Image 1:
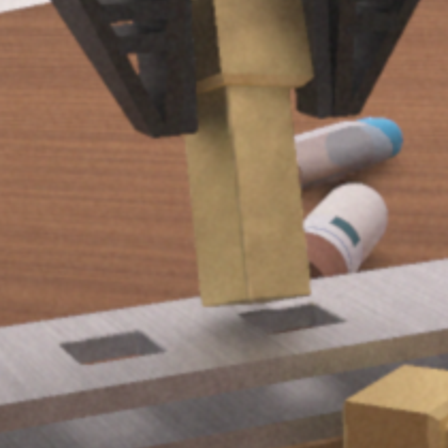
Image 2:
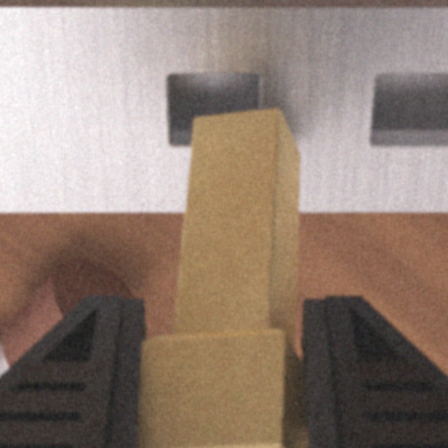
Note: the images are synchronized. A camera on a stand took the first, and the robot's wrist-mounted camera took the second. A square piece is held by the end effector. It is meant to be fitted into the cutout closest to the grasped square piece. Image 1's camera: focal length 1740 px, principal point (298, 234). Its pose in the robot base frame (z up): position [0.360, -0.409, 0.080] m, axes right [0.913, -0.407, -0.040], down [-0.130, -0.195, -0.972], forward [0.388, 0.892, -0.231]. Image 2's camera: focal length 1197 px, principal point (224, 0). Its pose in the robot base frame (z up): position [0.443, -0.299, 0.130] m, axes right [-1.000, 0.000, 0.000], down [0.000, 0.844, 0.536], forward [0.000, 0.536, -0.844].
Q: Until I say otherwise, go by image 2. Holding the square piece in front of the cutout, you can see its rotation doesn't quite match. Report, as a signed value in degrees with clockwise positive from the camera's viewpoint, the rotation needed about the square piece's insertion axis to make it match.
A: +16 degrees
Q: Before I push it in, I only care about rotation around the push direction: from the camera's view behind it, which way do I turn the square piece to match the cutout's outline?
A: Clockwise
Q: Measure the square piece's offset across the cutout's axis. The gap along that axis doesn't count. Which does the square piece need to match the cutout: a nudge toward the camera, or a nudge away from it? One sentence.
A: It needs a nudge toward the camera.
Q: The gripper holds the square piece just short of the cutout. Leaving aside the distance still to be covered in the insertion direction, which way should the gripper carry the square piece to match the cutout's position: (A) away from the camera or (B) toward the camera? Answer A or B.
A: B
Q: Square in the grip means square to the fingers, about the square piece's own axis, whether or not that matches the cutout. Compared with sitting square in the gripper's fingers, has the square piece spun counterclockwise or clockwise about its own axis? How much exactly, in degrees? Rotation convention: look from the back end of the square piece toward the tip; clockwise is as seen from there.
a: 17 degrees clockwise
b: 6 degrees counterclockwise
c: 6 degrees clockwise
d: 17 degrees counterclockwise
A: d
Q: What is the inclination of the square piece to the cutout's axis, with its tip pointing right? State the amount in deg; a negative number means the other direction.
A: 4
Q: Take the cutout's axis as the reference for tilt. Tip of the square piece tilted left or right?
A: Right
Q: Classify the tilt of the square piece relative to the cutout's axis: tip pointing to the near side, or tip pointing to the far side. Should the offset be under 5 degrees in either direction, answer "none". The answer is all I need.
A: Near side
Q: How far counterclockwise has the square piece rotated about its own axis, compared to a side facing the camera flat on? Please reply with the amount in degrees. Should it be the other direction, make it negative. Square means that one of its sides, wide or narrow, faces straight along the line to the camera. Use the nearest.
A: 18
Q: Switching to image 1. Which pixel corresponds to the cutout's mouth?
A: (292, 317)
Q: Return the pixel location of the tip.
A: (256, 301)
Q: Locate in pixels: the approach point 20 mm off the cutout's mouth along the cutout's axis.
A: (285, 164)
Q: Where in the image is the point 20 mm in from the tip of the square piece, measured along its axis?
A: (240, 147)
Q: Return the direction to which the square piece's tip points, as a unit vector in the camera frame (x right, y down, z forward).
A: [0.11, 0.99, -0.09]
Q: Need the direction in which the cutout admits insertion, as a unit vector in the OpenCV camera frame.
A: [0.04, 0.97, 0.23]
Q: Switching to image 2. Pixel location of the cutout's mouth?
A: (213, 111)
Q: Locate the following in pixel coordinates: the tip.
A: (248, 136)
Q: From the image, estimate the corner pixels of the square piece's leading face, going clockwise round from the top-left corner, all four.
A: (192, 116), (280, 106), (302, 155), (218, 163)
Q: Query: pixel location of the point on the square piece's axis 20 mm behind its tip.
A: (238, 294)
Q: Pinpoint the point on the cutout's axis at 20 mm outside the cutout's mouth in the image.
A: (212, 229)
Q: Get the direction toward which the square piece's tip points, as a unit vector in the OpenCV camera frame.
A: [0.07, -0.77, 0.63]
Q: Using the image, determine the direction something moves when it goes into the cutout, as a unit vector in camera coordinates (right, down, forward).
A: [0.00, -0.54, 0.84]
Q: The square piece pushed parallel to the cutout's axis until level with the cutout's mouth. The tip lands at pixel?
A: (247, 124)
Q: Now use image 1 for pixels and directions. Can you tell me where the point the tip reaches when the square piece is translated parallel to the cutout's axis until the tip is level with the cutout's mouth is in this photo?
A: (257, 318)
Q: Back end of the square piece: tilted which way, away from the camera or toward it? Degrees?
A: Away from the camera, 19°
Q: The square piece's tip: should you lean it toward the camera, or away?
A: away
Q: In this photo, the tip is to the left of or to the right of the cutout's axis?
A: Left
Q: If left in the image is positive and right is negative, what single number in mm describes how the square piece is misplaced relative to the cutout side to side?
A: +4.4 mm
